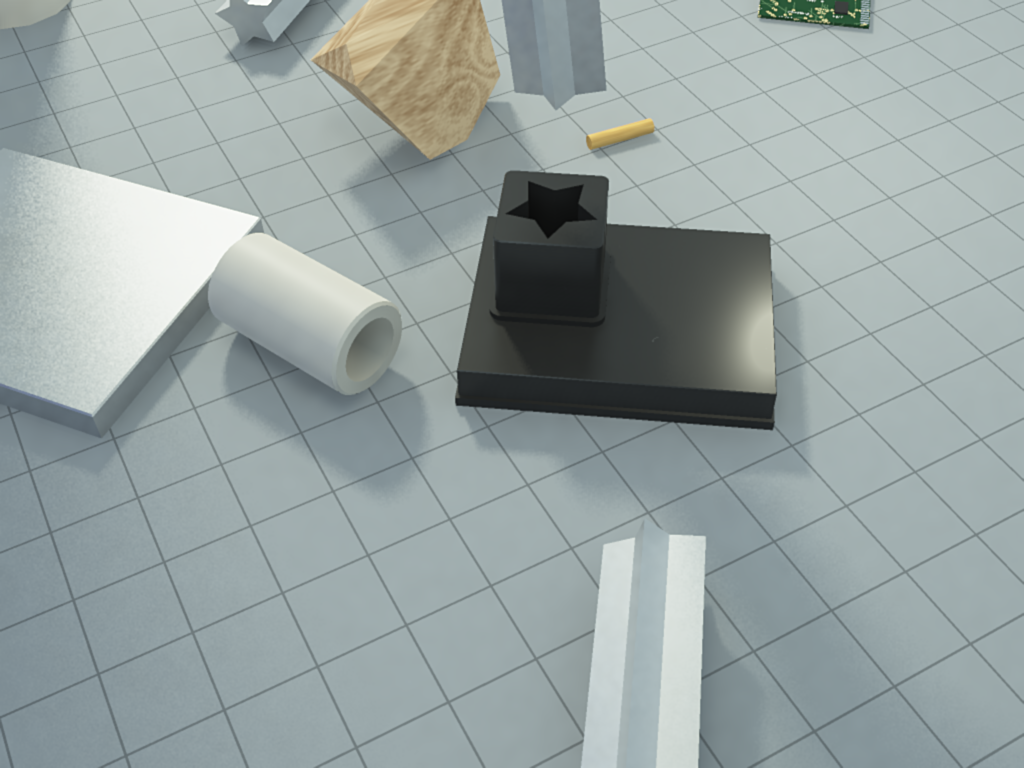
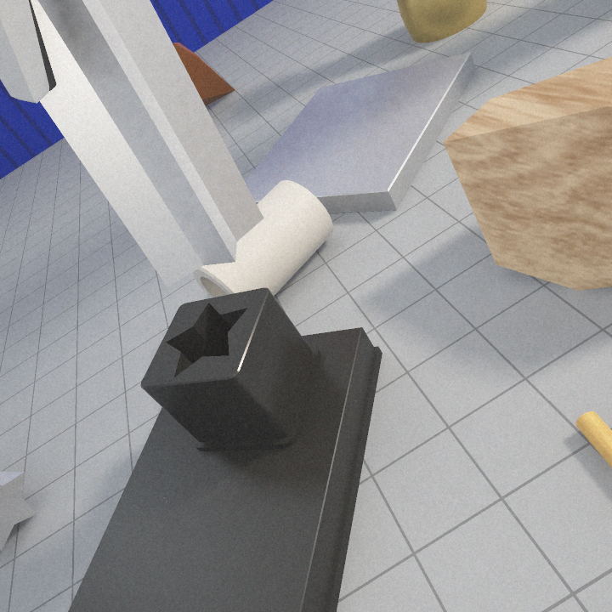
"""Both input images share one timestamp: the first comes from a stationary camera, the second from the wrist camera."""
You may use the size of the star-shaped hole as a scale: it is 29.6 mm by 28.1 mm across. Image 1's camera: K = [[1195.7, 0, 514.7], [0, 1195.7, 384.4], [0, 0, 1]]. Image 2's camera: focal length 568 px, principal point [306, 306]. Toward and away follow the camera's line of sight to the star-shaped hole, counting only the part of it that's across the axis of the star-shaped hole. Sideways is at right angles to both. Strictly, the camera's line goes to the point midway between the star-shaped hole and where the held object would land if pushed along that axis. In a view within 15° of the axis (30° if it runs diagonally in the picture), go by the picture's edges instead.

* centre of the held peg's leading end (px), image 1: [562, 83]
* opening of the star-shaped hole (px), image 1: [552, 207]
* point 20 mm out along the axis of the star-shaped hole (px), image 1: [553, 156]
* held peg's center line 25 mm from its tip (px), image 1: [554, 10]
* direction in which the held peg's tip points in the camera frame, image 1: [0.12, 0.69, 0.71]
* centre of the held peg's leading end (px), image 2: [209, 247]
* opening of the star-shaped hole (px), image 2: [204, 336]
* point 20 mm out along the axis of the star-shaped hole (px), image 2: [165, 290]
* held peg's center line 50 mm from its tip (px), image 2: [87, 46]
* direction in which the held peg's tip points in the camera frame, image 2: [0.40, 0.75, 0.53]
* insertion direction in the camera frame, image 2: [0.44, 0.67, 0.60]
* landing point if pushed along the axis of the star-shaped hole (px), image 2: [269, 327]
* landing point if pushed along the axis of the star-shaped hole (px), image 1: [560, 162]

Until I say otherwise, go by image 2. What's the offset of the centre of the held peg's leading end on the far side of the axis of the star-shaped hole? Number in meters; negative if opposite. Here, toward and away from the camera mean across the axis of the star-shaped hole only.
-0.017

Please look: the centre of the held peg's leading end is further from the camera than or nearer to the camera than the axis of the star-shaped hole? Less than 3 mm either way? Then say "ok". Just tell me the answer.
nearer

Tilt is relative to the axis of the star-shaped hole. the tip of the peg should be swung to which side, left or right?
right

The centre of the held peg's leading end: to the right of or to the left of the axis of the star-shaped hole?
right

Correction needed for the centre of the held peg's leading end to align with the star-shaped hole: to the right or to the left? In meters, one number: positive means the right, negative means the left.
-0.016

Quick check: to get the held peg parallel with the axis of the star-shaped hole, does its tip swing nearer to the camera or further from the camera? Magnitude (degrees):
further, 4°

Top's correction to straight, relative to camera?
4° toward the camera.

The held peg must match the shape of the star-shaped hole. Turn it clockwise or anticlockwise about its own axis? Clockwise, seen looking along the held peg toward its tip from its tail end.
anticlockwise

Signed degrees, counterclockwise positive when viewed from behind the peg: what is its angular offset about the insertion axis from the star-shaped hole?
-2
